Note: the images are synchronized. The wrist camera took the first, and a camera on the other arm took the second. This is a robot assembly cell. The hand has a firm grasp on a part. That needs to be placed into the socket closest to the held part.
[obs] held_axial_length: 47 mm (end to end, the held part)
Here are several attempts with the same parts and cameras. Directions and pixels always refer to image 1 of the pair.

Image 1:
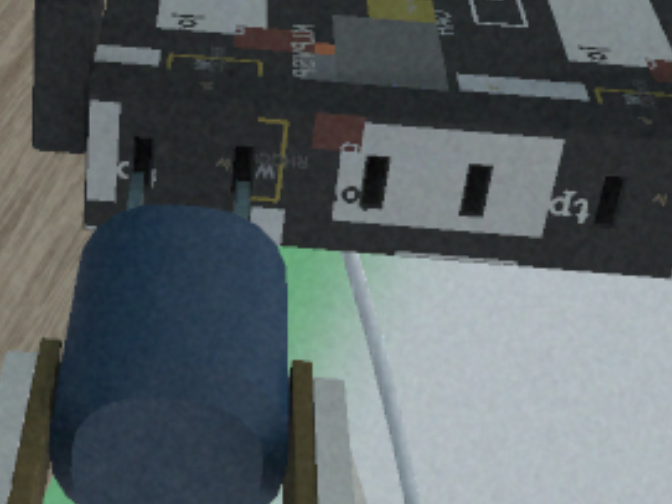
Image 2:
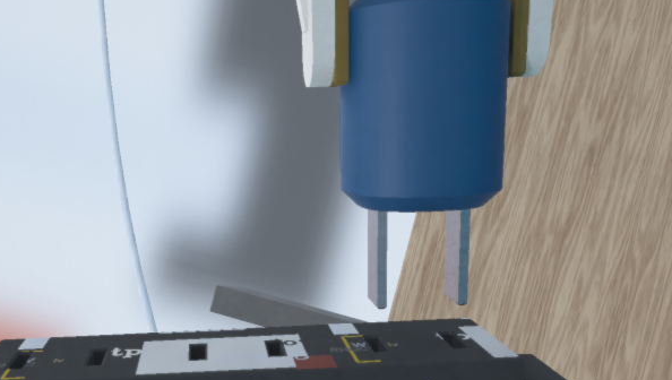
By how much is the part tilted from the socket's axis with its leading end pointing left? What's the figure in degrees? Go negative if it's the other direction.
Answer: 0

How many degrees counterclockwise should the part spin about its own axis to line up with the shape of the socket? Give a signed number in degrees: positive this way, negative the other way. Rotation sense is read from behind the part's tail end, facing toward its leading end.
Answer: 0

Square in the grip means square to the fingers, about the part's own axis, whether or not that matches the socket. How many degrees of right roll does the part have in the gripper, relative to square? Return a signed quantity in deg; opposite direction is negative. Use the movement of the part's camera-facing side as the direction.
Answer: 0

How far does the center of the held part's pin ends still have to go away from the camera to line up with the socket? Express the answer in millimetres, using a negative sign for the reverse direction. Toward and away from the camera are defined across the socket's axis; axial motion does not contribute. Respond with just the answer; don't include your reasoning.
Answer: 0.0
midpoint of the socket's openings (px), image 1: (191, 167)
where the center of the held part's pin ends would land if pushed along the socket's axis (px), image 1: (191, 167)
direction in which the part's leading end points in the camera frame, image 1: [0.07, -0.54, 0.84]

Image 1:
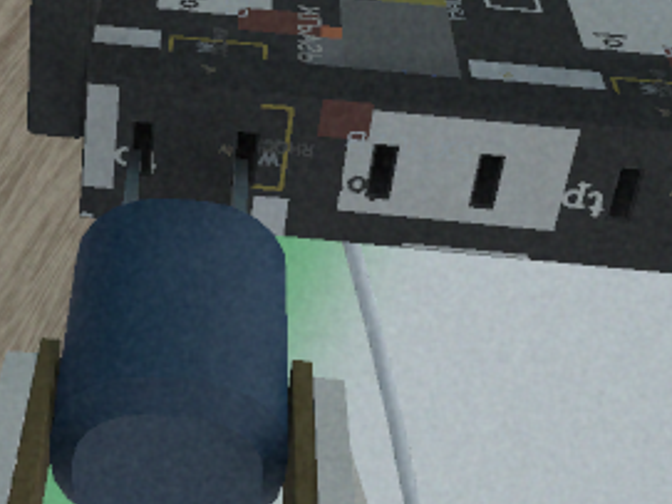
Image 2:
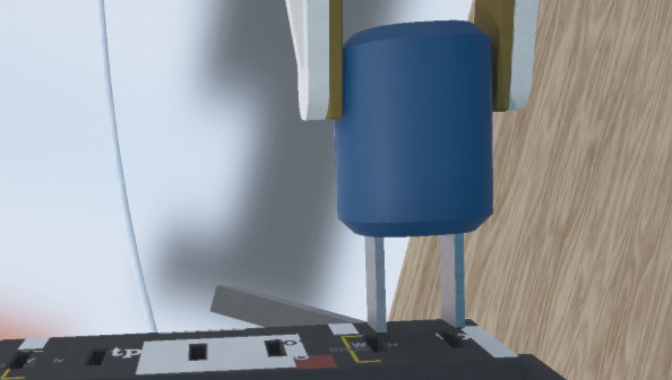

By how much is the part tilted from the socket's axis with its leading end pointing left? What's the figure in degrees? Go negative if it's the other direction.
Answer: 1

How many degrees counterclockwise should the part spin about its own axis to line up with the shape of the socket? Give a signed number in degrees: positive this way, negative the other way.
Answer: -1

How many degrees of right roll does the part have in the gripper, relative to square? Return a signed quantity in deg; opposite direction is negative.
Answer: 0

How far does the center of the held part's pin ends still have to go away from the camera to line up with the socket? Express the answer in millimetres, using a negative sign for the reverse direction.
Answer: -1.6
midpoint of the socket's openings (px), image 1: (192, 154)
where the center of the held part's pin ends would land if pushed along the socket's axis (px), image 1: (187, 164)
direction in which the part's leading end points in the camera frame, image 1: [0.06, -0.62, 0.78]

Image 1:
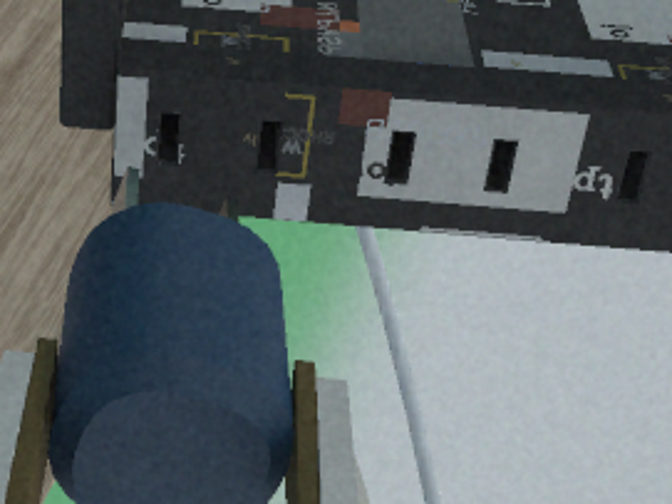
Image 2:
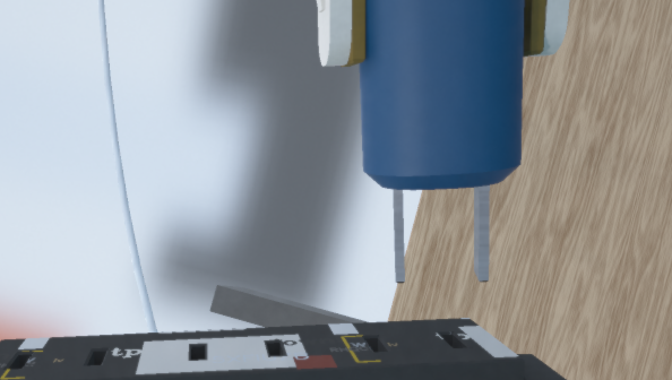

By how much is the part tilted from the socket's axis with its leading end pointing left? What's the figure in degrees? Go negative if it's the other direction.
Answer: 2

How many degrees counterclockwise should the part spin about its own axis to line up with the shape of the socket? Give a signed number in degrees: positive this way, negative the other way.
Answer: 15

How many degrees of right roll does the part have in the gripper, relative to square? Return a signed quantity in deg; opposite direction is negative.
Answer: 15

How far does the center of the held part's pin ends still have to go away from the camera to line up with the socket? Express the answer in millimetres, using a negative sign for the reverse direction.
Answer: -2.8
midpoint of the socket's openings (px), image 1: (218, 143)
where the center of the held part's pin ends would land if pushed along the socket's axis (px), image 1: (179, 158)
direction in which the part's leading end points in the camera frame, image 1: [0.02, -0.52, 0.85]

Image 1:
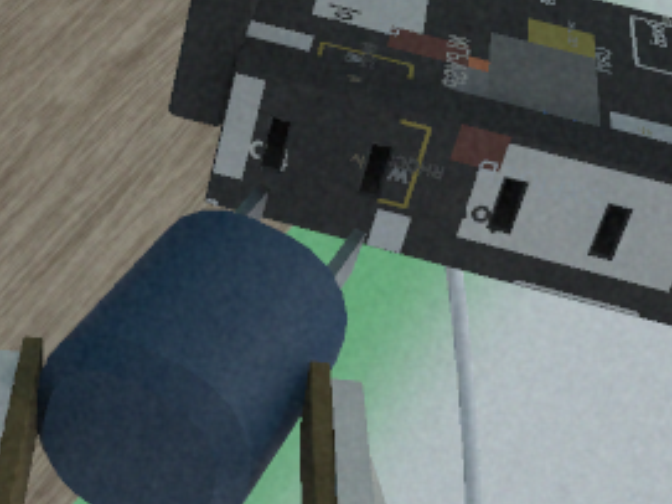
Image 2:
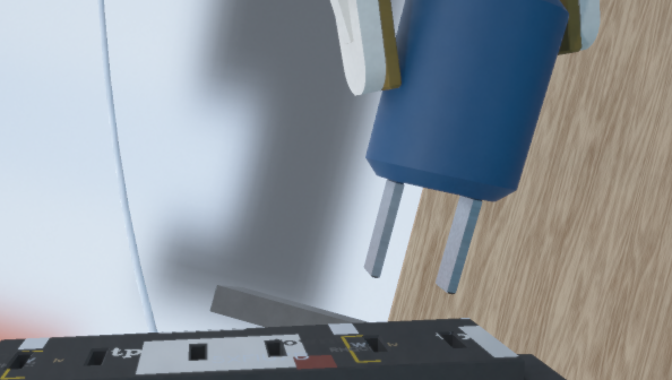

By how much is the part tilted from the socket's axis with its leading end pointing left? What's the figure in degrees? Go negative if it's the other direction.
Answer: -14

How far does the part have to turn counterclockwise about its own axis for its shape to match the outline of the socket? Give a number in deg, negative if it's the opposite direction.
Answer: 3

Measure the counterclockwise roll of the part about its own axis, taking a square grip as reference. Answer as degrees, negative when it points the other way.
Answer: -10

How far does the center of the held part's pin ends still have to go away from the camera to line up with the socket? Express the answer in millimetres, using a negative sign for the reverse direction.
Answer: -4.7
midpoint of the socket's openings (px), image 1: (324, 158)
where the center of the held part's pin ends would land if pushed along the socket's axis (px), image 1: (315, 189)
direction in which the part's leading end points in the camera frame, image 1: [0.45, -0.44, 0.78]

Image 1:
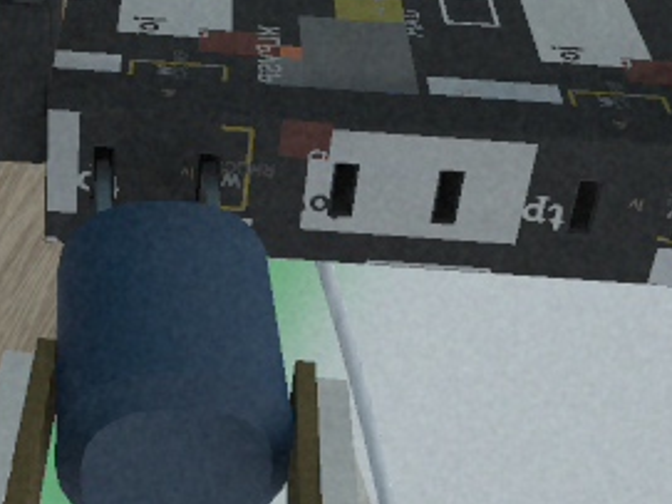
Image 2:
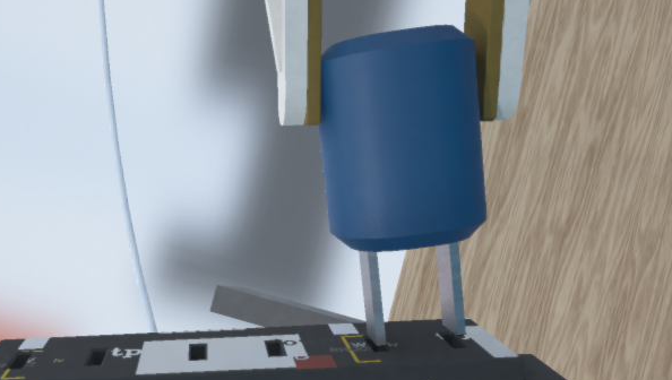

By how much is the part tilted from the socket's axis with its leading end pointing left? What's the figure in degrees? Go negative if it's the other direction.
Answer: 5

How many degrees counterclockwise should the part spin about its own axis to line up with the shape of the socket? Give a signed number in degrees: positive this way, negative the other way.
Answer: 0

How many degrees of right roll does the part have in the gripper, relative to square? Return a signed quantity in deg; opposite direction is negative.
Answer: 0

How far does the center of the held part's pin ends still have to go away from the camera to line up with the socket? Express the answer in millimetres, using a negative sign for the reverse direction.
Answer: 0.1
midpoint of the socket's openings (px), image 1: (154, 176)
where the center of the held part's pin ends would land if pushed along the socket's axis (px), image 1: (154, 176)
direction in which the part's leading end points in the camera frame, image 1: [-0.04, -0.60, 0.80]

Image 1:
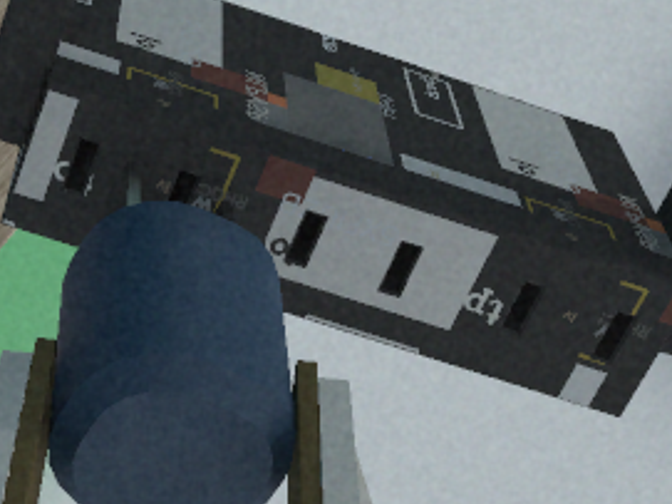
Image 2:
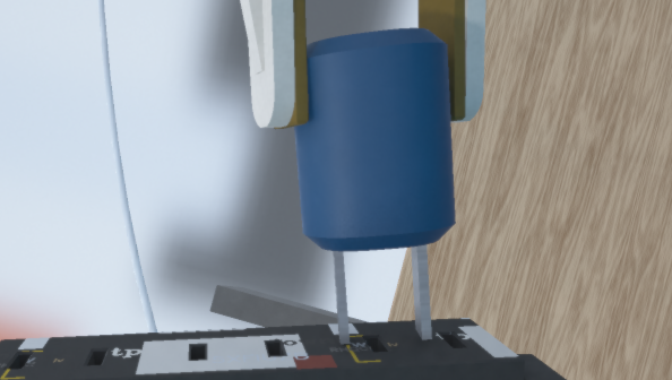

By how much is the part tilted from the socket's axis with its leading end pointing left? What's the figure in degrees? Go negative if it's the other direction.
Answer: 2

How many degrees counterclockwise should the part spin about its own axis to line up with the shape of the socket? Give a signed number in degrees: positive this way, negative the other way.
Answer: 9

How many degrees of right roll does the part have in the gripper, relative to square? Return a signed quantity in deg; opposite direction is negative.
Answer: 24

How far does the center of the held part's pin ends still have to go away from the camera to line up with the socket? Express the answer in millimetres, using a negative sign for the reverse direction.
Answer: -1.5
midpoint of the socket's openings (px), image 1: (130, 182)
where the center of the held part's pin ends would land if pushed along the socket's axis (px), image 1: (169, 196)
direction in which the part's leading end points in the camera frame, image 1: [0.01, -0.53, 0.85]
